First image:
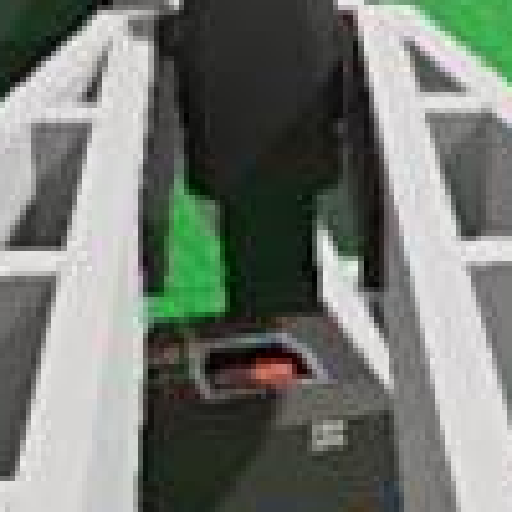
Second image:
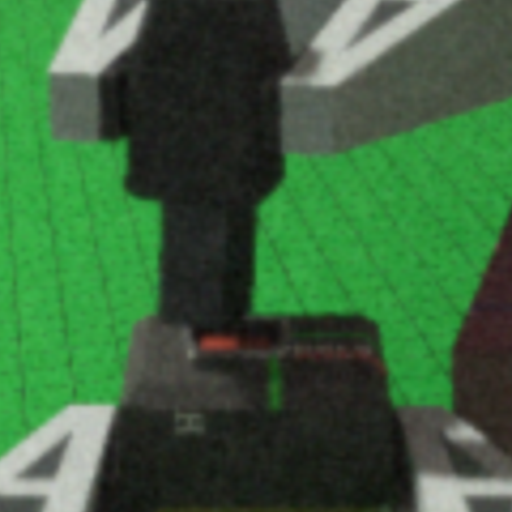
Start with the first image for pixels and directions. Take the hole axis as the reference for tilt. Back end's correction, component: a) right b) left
a
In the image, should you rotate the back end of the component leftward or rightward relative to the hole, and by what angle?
Rightward, 2°
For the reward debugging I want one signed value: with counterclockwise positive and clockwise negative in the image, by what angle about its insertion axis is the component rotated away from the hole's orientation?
-14°
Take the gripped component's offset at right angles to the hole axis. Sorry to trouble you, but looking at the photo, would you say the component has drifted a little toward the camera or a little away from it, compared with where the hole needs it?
away
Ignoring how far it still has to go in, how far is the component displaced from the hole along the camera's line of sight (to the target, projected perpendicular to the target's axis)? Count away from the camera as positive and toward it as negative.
+5 mm
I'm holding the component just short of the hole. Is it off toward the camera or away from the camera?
It's off away from the camera.
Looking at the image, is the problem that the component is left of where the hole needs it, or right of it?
It's right of it.
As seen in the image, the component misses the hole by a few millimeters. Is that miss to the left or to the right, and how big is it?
To the right, 2 mm
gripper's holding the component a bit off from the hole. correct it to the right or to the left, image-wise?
to the left
